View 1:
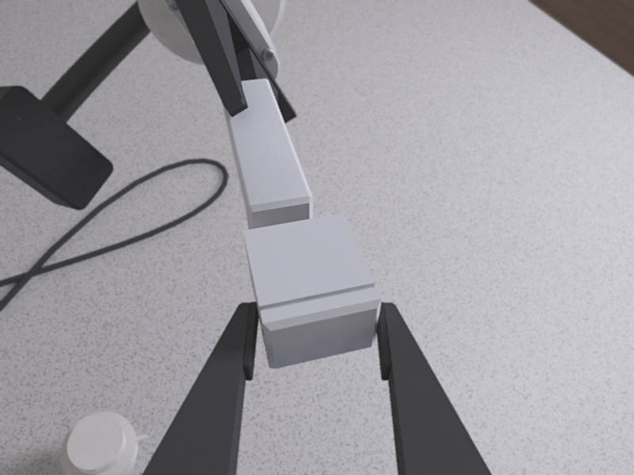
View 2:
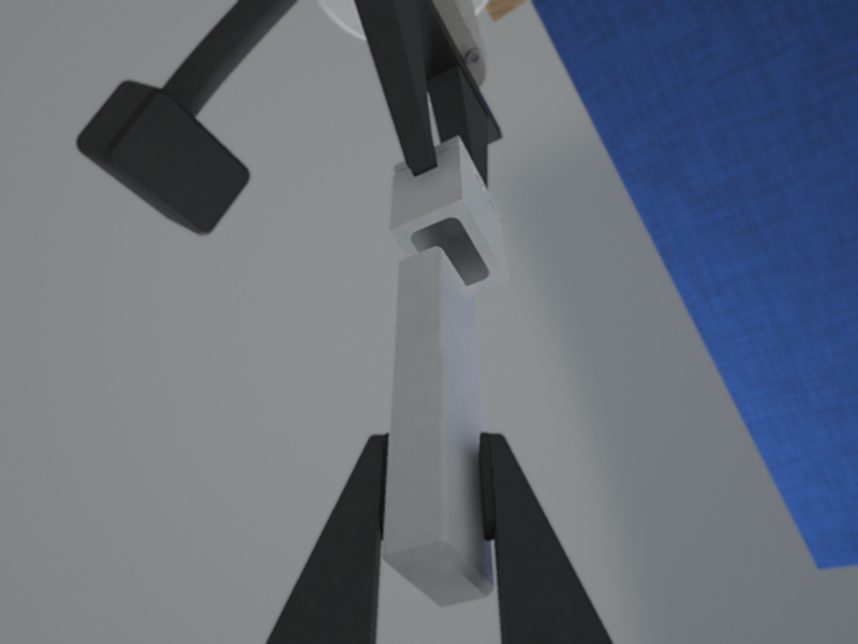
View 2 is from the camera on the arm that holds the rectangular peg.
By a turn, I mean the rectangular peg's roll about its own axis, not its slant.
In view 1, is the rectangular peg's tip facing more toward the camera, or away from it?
toward

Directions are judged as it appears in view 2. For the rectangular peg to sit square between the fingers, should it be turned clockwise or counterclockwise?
clockwise

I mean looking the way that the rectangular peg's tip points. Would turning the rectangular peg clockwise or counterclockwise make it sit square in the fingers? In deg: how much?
clockwise, 27.2°

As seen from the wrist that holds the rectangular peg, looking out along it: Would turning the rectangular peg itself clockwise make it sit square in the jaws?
yes

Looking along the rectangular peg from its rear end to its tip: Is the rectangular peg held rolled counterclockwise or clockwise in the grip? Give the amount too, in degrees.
counterclockwise, 27.2°
